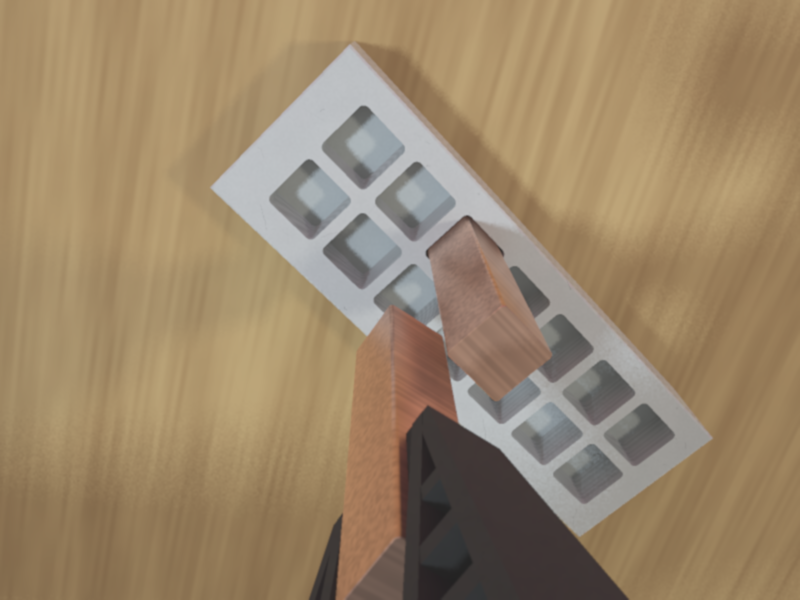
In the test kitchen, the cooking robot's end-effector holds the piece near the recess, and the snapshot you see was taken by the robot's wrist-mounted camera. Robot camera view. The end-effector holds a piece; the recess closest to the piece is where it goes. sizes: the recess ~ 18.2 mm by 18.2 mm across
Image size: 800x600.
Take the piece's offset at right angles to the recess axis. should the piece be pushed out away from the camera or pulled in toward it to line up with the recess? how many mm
pushed out away from the camera, 5.0 mm
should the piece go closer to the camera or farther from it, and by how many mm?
farther from the camera, 5.0 mm
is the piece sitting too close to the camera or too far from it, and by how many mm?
too close to the camera, 5.0 mm
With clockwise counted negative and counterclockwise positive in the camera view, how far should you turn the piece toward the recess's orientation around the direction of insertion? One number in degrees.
-12°
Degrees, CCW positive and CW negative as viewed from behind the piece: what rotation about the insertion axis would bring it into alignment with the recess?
-12°
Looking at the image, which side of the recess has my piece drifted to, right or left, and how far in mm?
Left, 4.4 mm
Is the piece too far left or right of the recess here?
left
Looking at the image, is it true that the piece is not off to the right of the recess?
Yes
